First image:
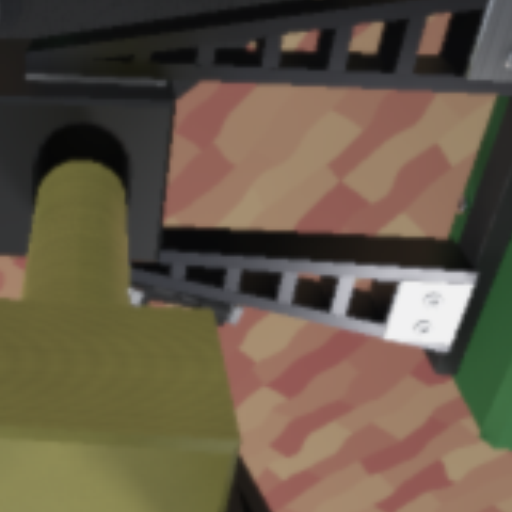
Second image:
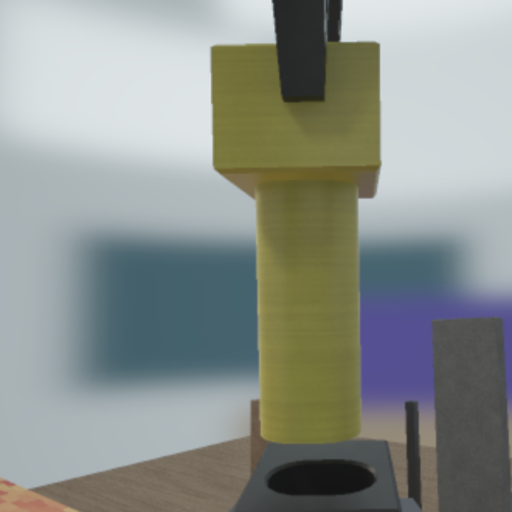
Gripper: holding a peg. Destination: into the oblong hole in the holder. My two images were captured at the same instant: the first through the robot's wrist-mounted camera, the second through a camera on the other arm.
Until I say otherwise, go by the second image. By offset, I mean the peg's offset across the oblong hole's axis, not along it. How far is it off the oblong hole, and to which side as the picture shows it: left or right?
2.4 mm to the left

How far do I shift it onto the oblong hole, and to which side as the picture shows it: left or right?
2.4 mm to the right

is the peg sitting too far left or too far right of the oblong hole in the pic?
too far left
